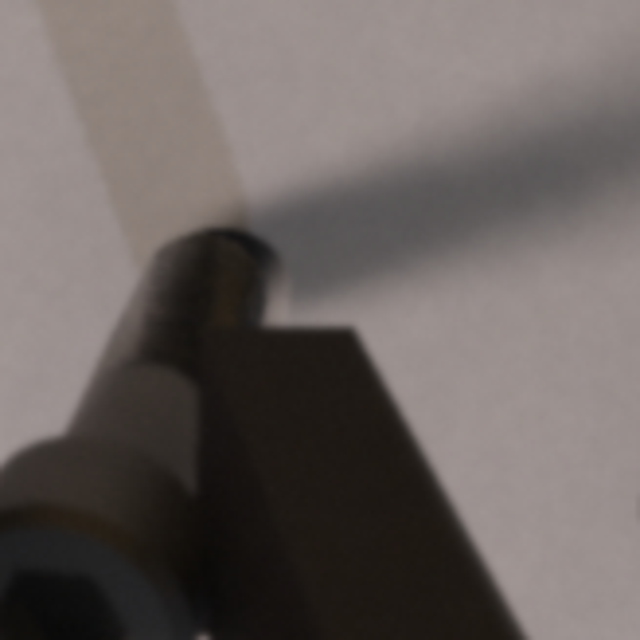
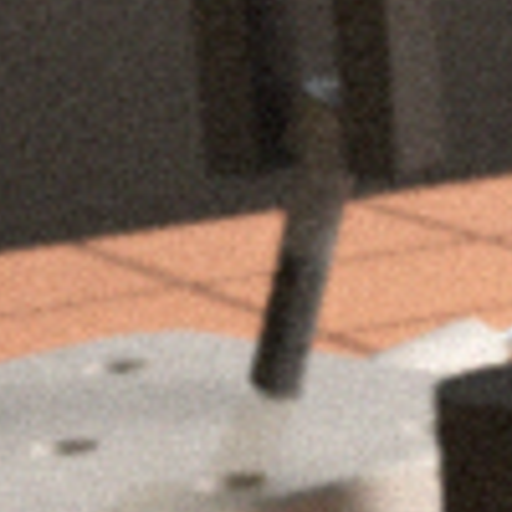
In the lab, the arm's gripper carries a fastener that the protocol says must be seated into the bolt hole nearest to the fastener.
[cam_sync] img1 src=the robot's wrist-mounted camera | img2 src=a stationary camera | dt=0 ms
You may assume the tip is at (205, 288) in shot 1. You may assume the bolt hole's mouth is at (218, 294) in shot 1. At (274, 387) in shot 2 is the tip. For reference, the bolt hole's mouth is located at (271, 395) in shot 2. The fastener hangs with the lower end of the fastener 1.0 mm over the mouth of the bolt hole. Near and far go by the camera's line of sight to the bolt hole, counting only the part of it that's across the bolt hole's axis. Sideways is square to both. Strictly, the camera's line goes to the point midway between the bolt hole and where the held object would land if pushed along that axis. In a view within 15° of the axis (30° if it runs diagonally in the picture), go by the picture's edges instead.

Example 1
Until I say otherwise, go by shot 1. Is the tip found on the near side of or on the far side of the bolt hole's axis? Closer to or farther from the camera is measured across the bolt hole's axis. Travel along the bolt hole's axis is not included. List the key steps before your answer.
Shot 1: tip at (205, 288), bolt hole at (218, 294)
Shot 2: tip at (274, 387), bolt hole at (271, 395)
Let g be the gap along the axis, d the offset away from shot 1's camera, and s the offset to the right in shot 1
s ≈ -0.5 mm
In shot 1 it looks -0.5 mm out along the axis: 0.42 g + 0.91 d = -0.5
In shot 2 it looks 0.8 mm out along the axis: 0.98 g + 0.21 d + 0.01 s = 0.8
Solving: g = 1.0 mm, d = -1.0 mm
Answer: near side
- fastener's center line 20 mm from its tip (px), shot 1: (121, 486)
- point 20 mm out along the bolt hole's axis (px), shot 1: (310, 493)
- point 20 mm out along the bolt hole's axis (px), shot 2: (253, 198)
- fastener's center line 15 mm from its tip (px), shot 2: (307, 247)
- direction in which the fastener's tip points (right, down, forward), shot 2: [-0.25, 0.83, 0.50]
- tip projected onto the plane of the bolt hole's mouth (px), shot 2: (275, 397)
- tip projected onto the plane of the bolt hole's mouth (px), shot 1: (201, 280)
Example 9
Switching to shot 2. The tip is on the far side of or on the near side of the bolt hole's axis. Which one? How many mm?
1.0 mm to the near side
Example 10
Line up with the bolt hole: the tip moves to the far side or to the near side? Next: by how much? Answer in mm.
1.0 mm to the far side
